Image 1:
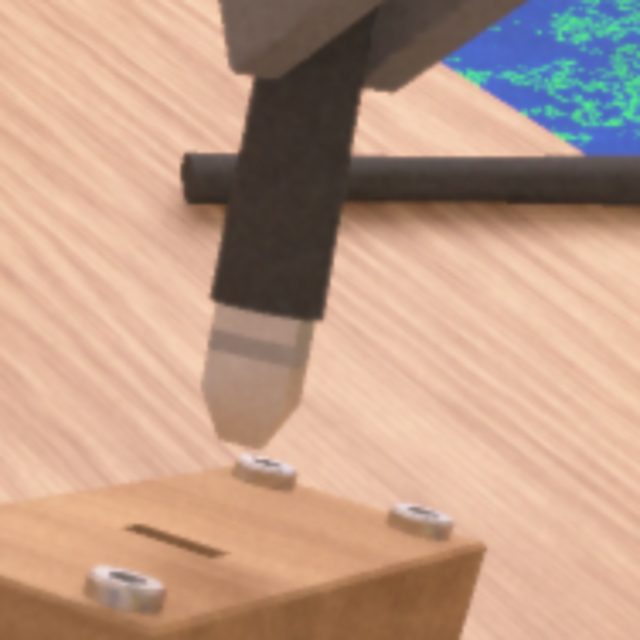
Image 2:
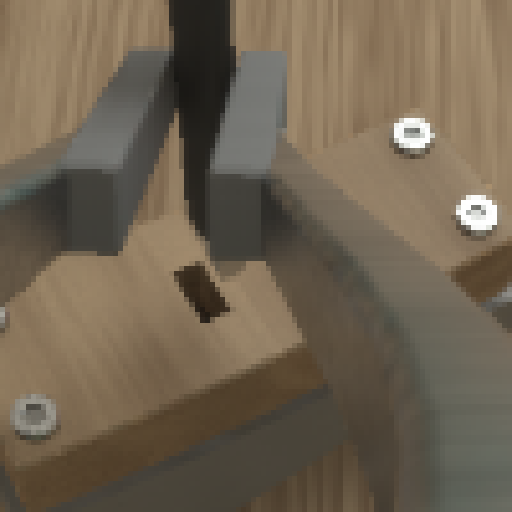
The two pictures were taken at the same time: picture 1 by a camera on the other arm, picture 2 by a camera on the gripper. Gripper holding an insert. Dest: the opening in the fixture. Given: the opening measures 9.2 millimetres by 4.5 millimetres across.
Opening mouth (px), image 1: x=175, y=540
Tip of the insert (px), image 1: x=241, y=444
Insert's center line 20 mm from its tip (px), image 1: x=283, y=214
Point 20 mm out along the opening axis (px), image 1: x=232, y=319
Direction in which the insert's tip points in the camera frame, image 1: [-0.14, 0.95, 0.29]
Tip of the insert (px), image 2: x=221, y=269
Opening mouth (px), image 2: x=201, y=292
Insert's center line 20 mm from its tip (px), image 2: x=213, y=174
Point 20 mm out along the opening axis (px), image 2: x=200, y=211
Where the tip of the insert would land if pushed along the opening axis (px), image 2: x=221, y=305
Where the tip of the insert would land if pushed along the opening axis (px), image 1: x=213, y=550

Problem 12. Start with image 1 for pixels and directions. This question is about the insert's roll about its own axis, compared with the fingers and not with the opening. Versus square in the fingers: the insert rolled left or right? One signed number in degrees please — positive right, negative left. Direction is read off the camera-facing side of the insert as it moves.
29

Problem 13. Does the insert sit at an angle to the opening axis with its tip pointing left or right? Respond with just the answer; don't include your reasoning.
Right

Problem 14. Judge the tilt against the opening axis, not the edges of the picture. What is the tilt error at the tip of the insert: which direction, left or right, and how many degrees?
Right, 4°

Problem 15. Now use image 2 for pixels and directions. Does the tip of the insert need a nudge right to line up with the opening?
No

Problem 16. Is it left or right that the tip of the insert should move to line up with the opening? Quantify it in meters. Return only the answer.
0.0027 m left

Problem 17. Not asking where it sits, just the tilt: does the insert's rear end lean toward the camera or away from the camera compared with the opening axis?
Away

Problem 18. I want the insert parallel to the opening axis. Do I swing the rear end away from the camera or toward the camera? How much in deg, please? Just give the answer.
3° toward
